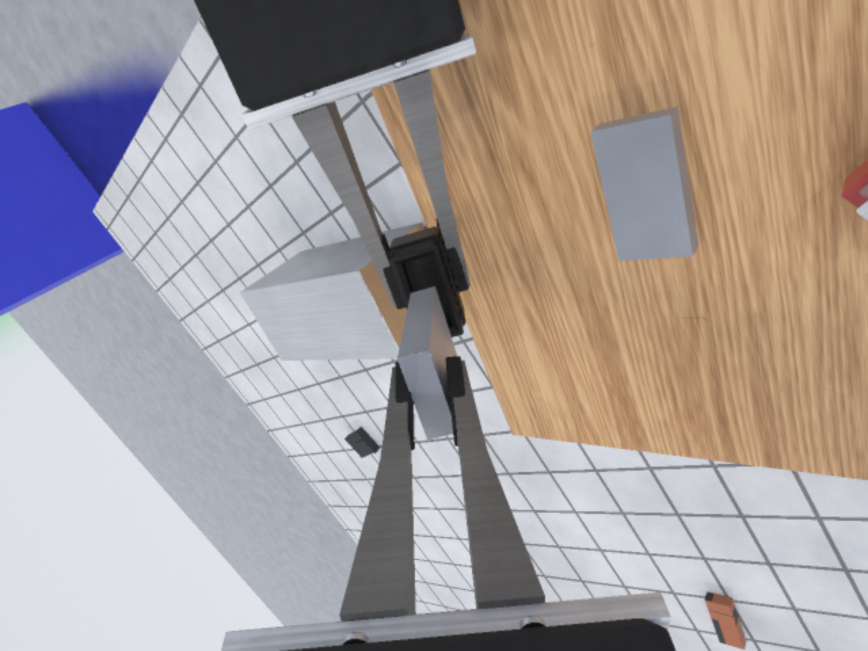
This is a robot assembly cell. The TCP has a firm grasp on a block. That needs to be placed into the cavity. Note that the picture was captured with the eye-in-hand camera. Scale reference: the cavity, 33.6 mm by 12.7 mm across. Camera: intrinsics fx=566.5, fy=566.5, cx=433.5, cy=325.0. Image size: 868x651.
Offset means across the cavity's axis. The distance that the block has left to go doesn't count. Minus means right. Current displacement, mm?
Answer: -2.9 mm
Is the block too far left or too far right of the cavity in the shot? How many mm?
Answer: Right, 2.9 mm
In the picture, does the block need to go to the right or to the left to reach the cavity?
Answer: It needs to go to the left.
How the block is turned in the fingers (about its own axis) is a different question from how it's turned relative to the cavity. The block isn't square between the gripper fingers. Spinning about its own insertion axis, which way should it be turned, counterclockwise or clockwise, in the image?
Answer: clockwise
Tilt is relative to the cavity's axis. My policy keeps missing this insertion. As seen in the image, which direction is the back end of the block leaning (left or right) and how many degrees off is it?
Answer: Left, 2 degrees
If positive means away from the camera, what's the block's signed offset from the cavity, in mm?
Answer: +8.7 mm
